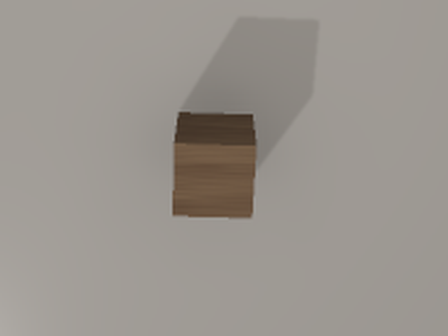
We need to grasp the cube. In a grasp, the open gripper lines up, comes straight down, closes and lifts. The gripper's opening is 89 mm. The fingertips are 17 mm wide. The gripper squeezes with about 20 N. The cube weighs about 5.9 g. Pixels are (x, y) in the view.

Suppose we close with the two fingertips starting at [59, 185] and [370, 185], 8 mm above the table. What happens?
It's held firmly, and lifts cleanly.
